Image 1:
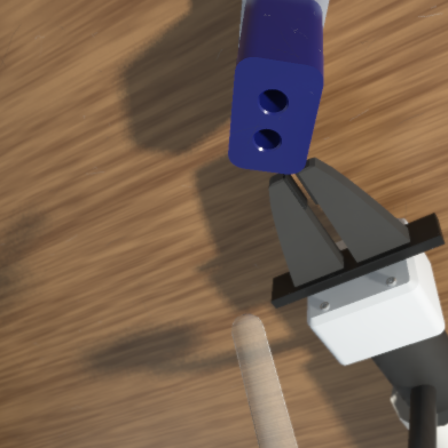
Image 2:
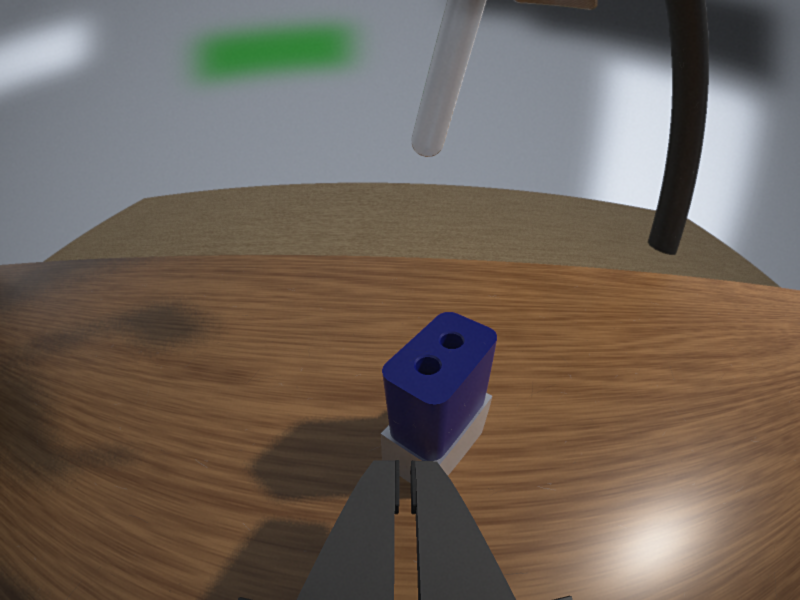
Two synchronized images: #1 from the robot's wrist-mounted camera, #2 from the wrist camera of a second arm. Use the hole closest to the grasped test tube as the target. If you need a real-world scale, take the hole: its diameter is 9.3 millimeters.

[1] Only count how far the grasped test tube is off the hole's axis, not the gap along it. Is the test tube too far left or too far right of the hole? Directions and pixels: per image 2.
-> left
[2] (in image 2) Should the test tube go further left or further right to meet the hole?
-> right
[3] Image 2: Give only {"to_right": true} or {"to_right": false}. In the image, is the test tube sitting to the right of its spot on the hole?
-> {"to_right": false}
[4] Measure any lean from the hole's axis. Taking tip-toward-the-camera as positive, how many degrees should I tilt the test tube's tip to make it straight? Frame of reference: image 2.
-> 8 degrees
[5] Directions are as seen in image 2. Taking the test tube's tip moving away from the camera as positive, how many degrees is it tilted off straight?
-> 8°
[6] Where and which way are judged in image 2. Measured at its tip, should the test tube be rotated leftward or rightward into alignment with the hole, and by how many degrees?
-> Rightward, 15°
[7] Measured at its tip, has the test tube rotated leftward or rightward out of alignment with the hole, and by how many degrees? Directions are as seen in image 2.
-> Leftward, 15°
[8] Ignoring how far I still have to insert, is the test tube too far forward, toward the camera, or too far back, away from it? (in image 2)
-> It's too far back.
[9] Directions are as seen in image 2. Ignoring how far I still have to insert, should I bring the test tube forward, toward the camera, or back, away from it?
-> I should bring it forward.
